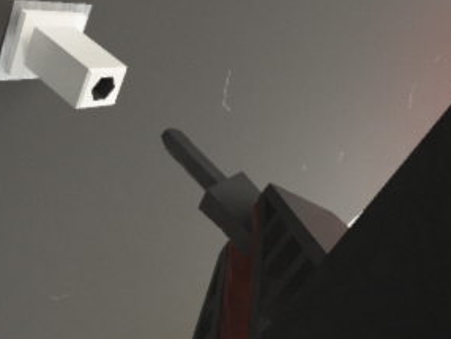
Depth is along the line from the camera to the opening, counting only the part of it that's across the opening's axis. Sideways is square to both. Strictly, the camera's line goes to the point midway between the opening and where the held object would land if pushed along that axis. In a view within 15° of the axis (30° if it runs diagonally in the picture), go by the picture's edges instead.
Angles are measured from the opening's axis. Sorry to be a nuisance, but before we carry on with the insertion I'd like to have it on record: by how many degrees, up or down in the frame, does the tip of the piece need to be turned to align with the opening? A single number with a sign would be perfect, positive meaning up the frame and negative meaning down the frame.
-7°

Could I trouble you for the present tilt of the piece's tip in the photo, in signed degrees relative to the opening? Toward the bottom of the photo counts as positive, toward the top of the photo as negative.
-7°

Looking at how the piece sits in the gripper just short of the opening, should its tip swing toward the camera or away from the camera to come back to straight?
Its tip should swing 4° away from the camera.

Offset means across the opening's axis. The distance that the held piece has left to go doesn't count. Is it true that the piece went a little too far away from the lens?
Yes

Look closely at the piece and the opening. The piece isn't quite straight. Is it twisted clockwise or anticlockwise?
anticlockwise

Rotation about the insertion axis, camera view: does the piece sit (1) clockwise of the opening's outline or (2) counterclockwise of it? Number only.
2

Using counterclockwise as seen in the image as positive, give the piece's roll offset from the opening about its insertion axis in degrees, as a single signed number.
13
